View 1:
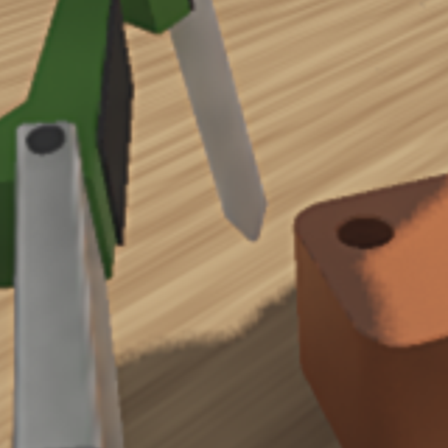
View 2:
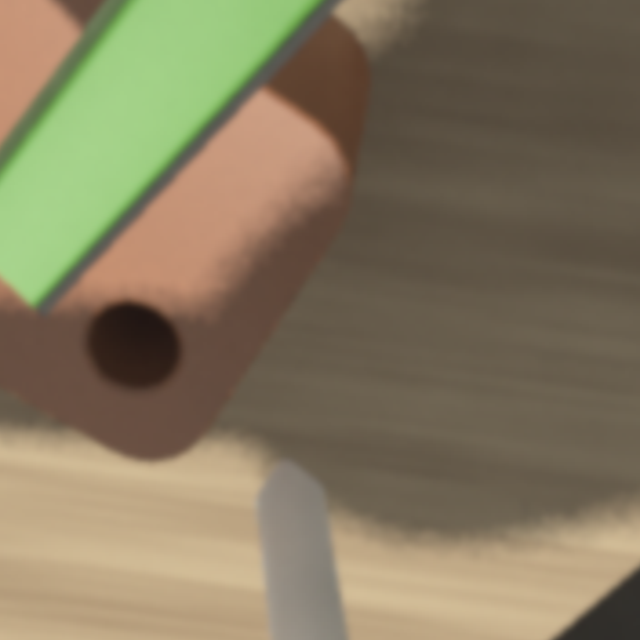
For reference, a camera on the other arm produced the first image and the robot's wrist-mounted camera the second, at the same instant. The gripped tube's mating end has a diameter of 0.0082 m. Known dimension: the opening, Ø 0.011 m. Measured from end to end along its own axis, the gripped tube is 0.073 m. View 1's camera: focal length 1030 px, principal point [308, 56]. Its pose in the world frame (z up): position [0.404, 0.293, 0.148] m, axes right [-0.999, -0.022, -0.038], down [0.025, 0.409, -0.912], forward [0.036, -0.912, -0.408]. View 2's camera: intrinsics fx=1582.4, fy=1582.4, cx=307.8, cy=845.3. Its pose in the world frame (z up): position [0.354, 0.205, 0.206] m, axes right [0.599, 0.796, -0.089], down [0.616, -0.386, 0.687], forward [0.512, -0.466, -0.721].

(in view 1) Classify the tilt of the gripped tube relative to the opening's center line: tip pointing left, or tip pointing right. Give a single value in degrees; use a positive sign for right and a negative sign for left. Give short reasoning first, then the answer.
Tip at [254, 238]
30 mm back along its center line: [216, 106]
If it were straight, that would be at [244, 94]
The difference has a component of 27.1 px left
At about 5.73 px/mm, that's 27.1 / 5.73 = 4.7 mm
Its rear end leans asin(4.7 / 30) = 9° that way, so its tip points right
Answer: 9
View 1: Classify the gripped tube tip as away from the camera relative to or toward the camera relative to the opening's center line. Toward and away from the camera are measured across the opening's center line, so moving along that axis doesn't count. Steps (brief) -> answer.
View 1: tip at [254, 238], opening at [365, 230]
View 2: tip at [285, 466], opening at [133, 348]
Let g be the gap along the axis, d the offset away from view 1's camera, and s the offset to the right in view 1
s ≈ -21.3 mm
In view 1 it looks -1.2 mm out along the axis: 0.83 g + 0.55 d + 0.04 s = -1.2
In view 2 it looks 21.6 mm across the axis (right is positive): -0.46 d - 0.89 s = 21.6
Solving: g = 3.4 mm, d = -5.7 mm
Answer: Toward
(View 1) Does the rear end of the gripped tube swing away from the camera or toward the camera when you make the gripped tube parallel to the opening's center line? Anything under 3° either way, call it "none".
Away
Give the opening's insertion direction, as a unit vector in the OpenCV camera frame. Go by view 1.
[0.04, 0.91, 0.41]
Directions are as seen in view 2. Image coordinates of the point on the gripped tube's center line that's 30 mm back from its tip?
[307, 625]
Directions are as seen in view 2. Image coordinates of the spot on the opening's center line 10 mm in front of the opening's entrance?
[118, 389]
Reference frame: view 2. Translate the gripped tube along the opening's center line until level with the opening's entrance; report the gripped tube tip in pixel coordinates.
[288, 452]
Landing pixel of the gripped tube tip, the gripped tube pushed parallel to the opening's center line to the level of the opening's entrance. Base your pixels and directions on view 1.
[255, 253]
